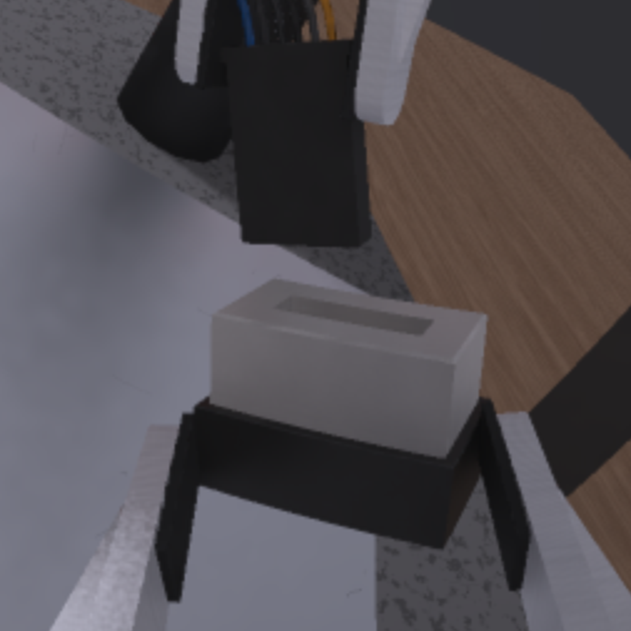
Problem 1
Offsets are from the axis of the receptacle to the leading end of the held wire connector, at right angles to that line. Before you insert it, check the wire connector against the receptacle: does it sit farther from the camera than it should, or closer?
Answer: Farther
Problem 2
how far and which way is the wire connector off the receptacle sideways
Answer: 7 mm left
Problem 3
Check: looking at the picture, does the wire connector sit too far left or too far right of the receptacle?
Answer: Too far left
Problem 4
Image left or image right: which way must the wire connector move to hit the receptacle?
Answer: Image right
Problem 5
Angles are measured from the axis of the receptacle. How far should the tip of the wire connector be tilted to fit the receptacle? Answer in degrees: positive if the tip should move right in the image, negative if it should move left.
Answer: -7°
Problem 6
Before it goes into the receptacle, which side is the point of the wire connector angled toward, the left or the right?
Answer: It's angled toward the right.
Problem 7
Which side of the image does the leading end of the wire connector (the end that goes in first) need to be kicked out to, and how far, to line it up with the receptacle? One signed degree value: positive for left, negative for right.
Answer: 7°
